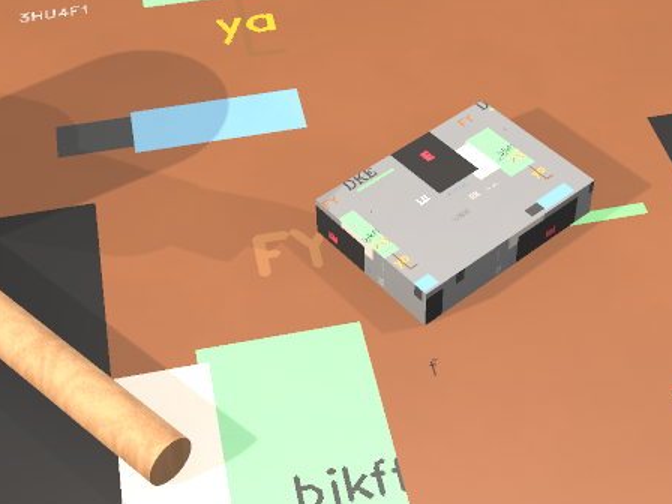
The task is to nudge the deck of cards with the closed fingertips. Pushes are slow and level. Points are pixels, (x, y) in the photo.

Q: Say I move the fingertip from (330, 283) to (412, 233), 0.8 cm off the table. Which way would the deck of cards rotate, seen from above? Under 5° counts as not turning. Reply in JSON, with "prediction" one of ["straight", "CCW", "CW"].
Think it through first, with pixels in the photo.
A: In the photo, it goes mostly right.
The center of mass is at (455, 205).
The push's line passes through the center of mass.
Pushing right, through the center of mass, slides it with almost no turn.
Answer: {"prediction": "straight"}
